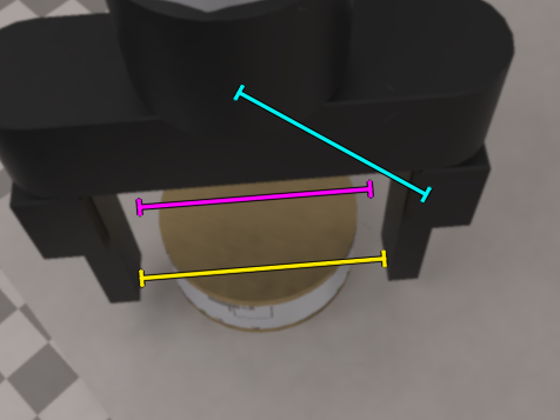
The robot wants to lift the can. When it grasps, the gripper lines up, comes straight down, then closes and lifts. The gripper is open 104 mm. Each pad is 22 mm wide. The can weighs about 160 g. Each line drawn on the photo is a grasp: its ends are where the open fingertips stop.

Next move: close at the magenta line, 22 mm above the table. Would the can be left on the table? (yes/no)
no
